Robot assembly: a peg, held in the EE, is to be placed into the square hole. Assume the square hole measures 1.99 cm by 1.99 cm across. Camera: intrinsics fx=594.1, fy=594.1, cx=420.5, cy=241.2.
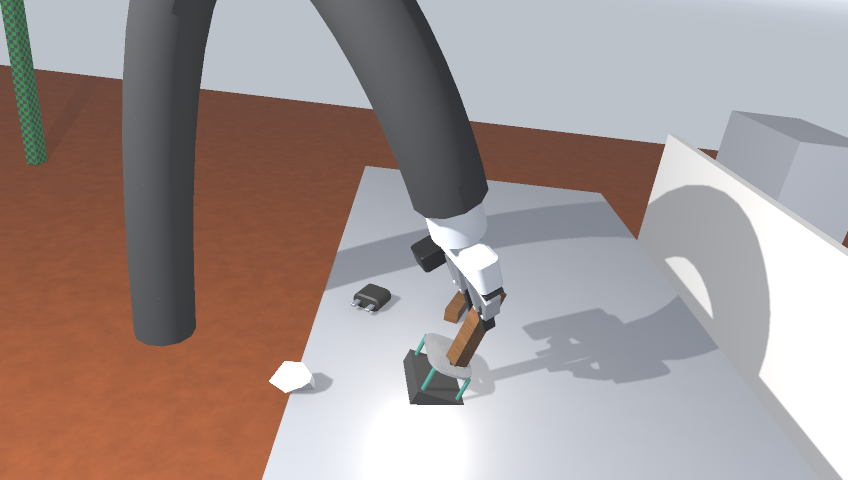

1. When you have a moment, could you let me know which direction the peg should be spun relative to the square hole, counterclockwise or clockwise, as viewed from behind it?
Clockwise

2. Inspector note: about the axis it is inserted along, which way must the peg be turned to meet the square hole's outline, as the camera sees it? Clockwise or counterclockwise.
clockwise

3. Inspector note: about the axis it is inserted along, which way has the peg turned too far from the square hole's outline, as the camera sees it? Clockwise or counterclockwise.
counterclockwise
